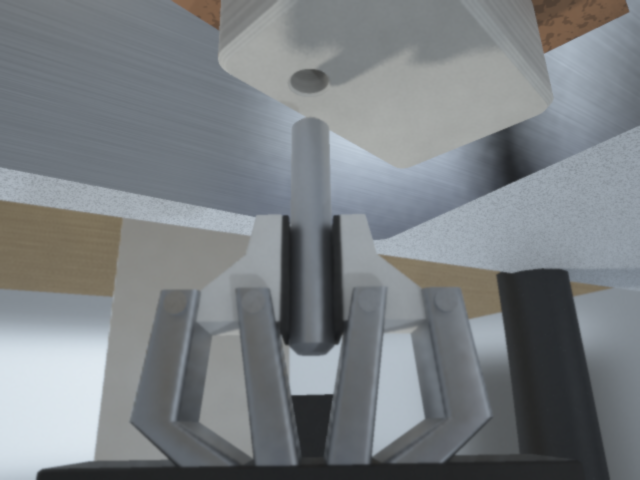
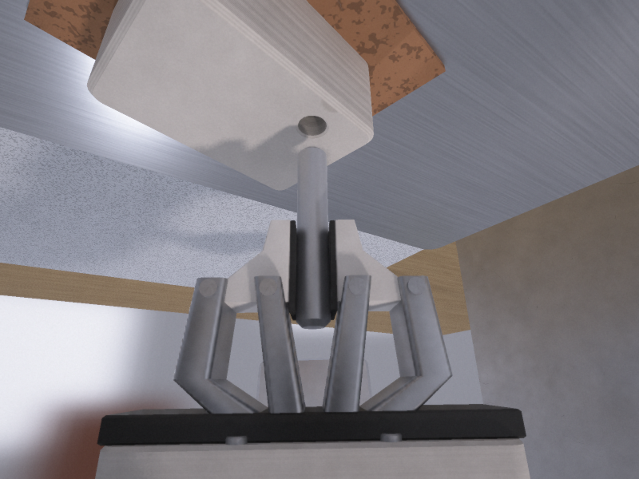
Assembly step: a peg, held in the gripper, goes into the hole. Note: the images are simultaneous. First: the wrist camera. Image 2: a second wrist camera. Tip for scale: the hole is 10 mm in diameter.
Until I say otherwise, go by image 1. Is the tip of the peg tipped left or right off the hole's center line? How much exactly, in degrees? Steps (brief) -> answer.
Tip at x=310, y=124
50 mm back along its center line: x=311, y=320
If it were straight, that would be at x=314, y=322
The difference has a component of 3.0 px left
At about 4.63 px/mm, that's 3.0 / 4.63 = 0.6 mm
Its rear end leans asin(0.6 / 50) = 1° that way, so its tip points right
Final answer: right, 1°
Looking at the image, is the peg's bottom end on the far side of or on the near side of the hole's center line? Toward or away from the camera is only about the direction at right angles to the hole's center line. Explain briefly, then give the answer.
Image 1: tip at x=310, y=124, hole at x=309, y=83
Image 2: tip at x=312, y=151, hole at x=312, y=127
Let g be the gap along the axis, d the offset away from image 1's camera, and s the offset to the right in image 1
s ≈ 0.0 mm
In image 1 it looks 9.7 mm out along the axis: 0.79 g + 0.61 d = 9.7
In image 2 it looks 7.7 mm out along the axis: 0.75 g - 0.66 d + 0.01 s = 7.7
Solving: g = 11.3 mm, d = 1.2 mm
Final answer: far side
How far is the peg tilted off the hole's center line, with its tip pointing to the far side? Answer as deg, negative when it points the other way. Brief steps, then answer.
If it were straight, the peg would be seen about 57° from end-on
It's seen about 54° from end-on
Its rear end leans 57 - 54 = 3° to the near side, so its tip points to the far side
Final answer: +3
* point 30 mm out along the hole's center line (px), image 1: x=312, y=188
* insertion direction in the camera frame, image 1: [-0.03, -0.94, 0.33]
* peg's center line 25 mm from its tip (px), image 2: x=312, y=220
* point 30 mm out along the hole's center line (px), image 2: x=311, y=202
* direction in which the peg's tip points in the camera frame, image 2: [-0.01, -0.93, 0.37]
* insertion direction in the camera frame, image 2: [0.00, -0.91, 0.41]
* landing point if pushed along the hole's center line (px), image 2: x=312, y=125
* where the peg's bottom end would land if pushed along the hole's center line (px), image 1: x=309, y=86
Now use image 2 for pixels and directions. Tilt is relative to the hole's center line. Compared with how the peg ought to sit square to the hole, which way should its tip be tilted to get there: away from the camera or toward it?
Away from the camera
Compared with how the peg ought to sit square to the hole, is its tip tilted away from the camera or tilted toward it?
Toward it
